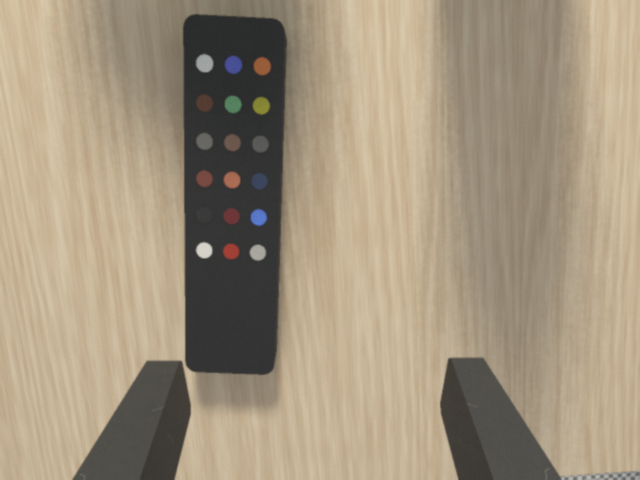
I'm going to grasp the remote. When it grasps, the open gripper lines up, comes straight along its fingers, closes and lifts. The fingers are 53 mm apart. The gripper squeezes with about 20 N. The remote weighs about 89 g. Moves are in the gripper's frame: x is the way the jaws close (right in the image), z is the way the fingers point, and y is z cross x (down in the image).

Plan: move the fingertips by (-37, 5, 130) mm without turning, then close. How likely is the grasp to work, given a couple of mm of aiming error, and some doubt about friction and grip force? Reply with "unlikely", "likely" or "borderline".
borderline
